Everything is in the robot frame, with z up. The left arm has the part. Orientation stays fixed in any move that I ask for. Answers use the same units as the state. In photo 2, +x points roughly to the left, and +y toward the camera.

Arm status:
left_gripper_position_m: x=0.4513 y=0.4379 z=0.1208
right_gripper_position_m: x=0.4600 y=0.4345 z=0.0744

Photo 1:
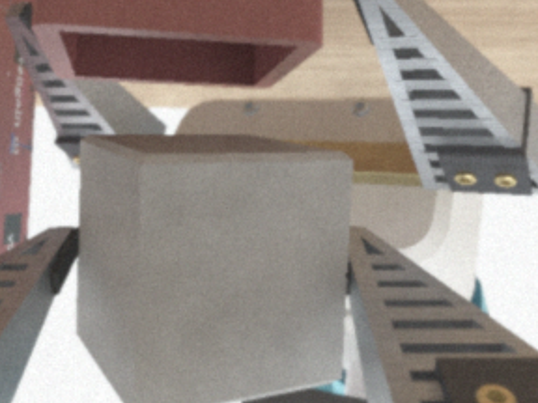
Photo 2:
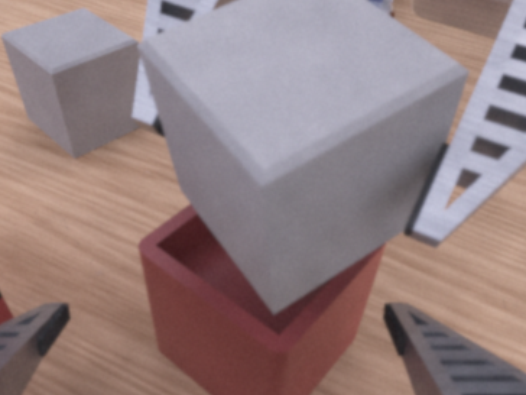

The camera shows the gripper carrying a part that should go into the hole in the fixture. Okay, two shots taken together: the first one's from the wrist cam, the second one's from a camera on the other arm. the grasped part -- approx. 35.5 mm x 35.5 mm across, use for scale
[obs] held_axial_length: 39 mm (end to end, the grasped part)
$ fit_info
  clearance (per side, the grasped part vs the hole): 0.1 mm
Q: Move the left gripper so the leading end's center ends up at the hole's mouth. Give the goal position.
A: x=0.4571 y=0.4352 z=0.1070

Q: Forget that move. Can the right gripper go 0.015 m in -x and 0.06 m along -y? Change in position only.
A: x=-0.0150 y=-0.0600 z=0.0000
